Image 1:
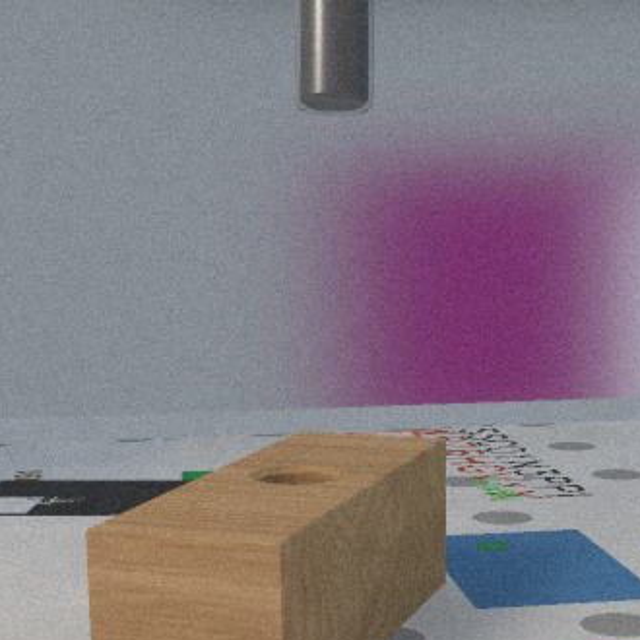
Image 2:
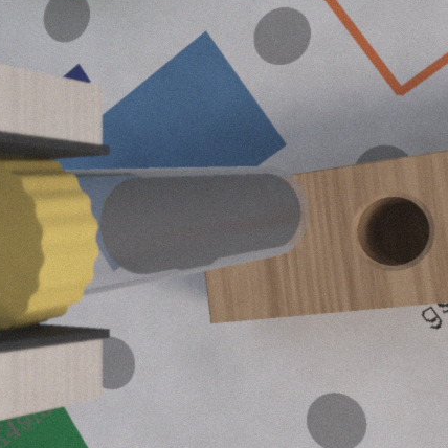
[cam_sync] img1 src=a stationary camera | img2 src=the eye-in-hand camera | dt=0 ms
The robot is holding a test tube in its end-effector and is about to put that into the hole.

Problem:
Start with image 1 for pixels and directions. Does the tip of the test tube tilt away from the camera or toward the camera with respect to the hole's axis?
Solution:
Toward
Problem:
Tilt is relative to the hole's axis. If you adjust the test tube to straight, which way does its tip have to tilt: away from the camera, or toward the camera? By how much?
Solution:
Away from the camera, 12 degrees
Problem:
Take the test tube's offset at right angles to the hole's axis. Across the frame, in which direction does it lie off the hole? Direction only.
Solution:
right
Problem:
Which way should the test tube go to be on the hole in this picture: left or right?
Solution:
left
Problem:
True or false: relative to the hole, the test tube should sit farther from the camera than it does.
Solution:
False
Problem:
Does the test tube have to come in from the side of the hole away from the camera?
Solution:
Yes
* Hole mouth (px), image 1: (298, 474)
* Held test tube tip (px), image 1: (333, 107)
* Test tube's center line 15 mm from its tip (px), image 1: (334, 43)
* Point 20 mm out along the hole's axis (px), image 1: (296, 391)
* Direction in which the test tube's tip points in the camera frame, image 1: [-0.01, 1.00, -0.02]
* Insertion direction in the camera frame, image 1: [0.01, 0.98, 0.19]
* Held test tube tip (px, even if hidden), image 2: (267, 211)
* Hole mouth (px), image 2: (392, 231)
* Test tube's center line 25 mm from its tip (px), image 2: (209, 218)
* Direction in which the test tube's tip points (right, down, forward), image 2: [0.59, -0.07, 0.81]
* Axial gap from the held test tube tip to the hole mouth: 8.53 cm
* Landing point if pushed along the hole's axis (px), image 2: (337, 220)
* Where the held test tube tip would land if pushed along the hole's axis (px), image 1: (339, 463)
